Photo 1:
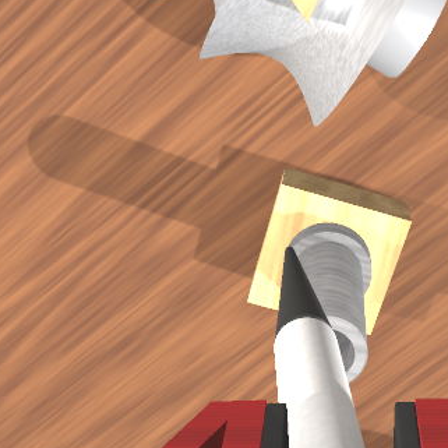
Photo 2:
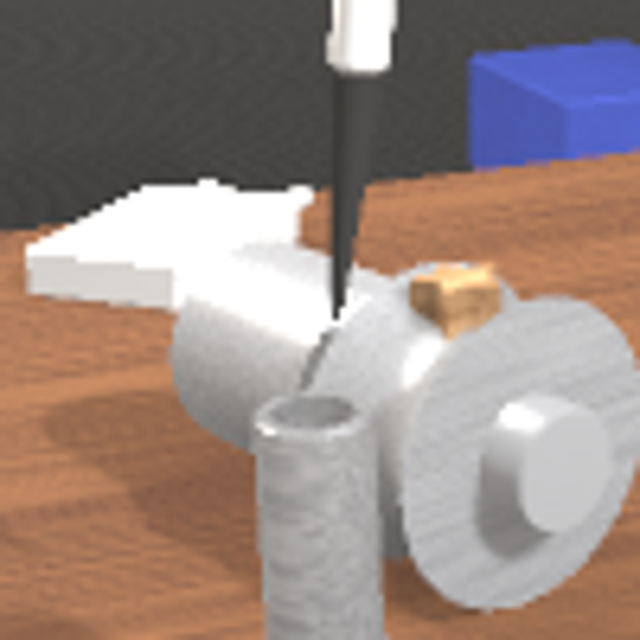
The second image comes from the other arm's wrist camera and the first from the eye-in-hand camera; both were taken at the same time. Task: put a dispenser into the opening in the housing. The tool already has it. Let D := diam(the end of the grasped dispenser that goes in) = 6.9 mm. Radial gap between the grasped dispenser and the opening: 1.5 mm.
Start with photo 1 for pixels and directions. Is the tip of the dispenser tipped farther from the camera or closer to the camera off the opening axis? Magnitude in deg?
4° farther
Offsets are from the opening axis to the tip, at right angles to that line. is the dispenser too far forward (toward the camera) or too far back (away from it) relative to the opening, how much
too far forward, 19.8 mm
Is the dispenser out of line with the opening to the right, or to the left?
left
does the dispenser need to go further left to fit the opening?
no
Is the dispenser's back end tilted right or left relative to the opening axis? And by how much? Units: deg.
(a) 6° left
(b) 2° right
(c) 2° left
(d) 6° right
d
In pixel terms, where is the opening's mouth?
(325, 354)
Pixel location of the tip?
(289, 250)
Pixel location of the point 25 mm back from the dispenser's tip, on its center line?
(301, 321)
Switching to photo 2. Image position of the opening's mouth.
(313, 412)
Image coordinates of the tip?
(336, 318)
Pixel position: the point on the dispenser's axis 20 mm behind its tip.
(350, 159)
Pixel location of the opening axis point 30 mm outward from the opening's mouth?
(300, 155)
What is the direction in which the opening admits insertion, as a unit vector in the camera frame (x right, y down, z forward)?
[0.05, 0.93, 0.36]
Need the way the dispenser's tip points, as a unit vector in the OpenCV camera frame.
[-0.08, 0.94, 0.34]
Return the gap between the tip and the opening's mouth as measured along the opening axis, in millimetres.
4.0
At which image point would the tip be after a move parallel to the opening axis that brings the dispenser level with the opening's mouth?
(337, 348)
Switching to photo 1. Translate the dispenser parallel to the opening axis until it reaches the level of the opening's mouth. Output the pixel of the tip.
(291, 240)
